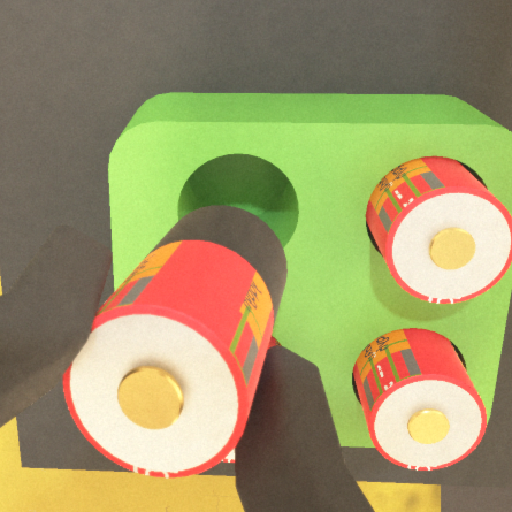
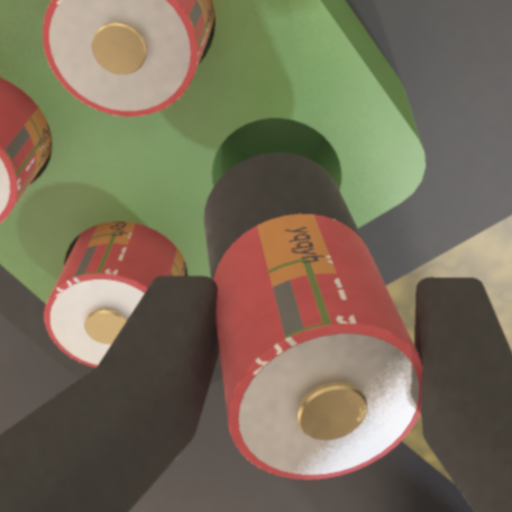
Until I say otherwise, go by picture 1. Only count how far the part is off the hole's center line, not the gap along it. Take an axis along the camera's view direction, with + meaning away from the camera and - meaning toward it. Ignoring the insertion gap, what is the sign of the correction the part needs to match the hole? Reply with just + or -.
-

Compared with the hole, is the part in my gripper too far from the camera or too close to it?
It's too far from the camera.

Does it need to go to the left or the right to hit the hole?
right

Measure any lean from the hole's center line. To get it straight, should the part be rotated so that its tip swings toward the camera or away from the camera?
Toward the camera

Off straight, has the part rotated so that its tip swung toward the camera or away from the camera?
Away from the camera

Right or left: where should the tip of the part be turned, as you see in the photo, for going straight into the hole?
left

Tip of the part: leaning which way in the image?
Right
